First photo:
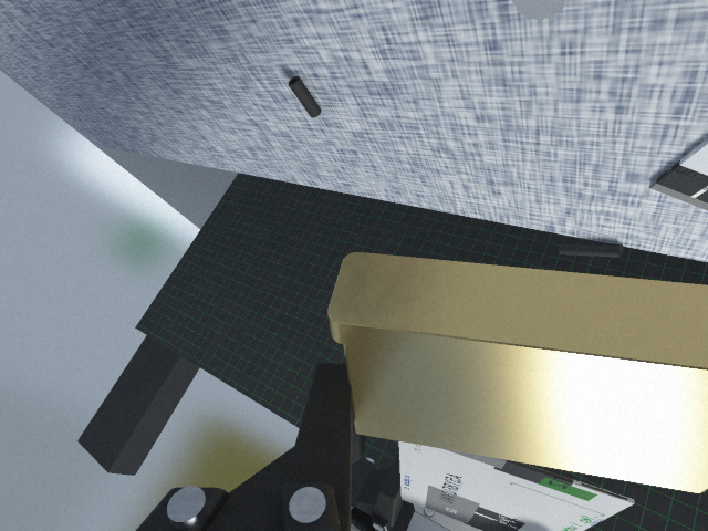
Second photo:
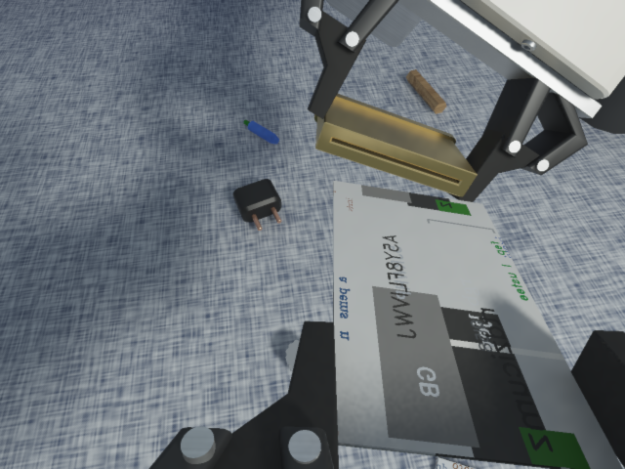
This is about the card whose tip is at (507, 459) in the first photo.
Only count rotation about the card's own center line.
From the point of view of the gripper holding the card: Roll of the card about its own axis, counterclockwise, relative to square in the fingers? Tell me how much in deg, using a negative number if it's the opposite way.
-8

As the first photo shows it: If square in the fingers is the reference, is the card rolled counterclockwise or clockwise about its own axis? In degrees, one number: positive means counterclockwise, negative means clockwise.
+8

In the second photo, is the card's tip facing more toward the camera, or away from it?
Away
